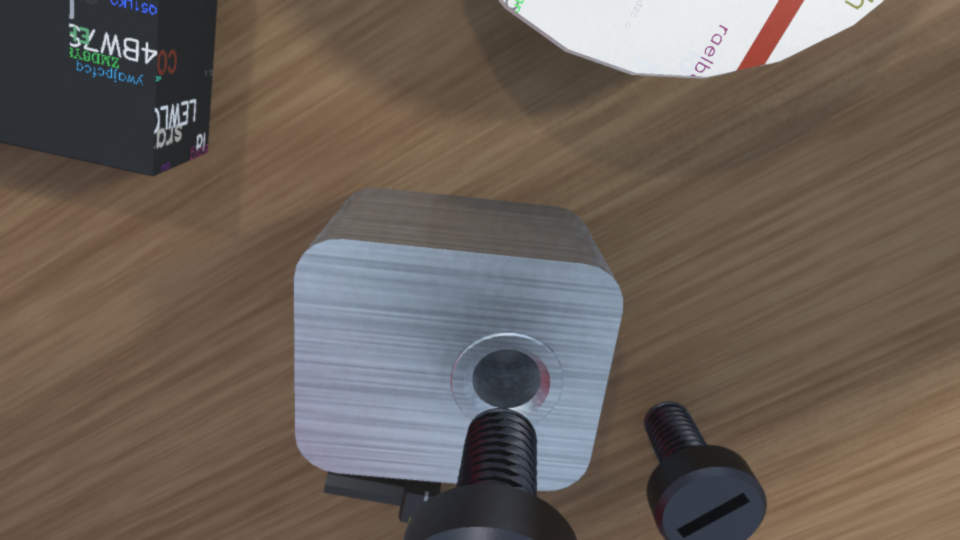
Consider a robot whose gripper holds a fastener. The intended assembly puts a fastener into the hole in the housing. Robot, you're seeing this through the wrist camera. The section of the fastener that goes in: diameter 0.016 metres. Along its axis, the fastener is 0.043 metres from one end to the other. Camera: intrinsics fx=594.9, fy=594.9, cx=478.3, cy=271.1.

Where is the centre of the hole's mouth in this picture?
(506, 384)
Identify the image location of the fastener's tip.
(501, 435)
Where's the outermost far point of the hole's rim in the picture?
(508, 413)
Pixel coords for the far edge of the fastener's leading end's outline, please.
(503, 462)
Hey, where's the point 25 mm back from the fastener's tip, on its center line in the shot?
(493, 520)
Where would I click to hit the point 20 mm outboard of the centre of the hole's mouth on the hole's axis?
(511, 437)
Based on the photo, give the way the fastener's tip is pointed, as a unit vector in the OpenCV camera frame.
[0.09, -0.37, 0.93]
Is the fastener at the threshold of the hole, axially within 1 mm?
no
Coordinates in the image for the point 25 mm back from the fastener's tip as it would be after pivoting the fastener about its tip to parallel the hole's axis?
(506, 521)
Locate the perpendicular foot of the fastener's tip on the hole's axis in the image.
(509, 412)
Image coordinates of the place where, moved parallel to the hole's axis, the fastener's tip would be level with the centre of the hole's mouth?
(499, 405)
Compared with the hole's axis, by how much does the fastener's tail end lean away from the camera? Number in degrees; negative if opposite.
-0.4
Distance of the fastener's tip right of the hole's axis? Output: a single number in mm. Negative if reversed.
-2.0
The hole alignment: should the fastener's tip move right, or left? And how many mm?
right, 2.0 mm
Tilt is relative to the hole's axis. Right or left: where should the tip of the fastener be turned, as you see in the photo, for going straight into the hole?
left
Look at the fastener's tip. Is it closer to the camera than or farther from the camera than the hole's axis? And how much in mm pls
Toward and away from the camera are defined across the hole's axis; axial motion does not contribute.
farther, 6.0 mm
